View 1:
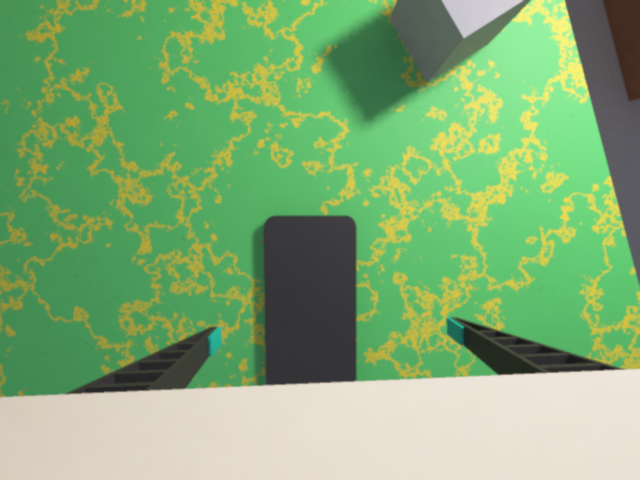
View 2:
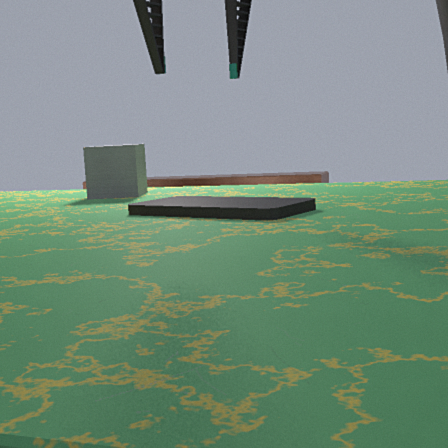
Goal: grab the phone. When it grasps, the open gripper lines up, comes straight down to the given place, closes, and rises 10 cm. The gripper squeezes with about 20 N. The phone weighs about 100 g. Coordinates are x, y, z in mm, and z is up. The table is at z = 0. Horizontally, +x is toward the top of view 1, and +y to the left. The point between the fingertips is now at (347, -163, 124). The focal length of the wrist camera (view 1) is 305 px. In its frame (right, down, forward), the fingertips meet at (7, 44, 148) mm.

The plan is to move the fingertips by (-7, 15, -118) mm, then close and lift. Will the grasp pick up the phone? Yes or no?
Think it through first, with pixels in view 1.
Open fingertips: (244, 295) and (369, 290)
Their height above the table: 6 mm
Way in: clear.
The fingers overlap it by 4 mm from their tips.
Width at the pads: 78 mm
Once gripped, the pads press on it head-on.
Weight: about 100 g
Center of mass: (310, 309), 15 mm horizontally from the middle of where it's gripped
The pads can hold that.
Answer: Yes

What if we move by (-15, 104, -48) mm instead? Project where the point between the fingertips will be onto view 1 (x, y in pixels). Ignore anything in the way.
(165, 329)

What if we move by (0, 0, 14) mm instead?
(338, 341)
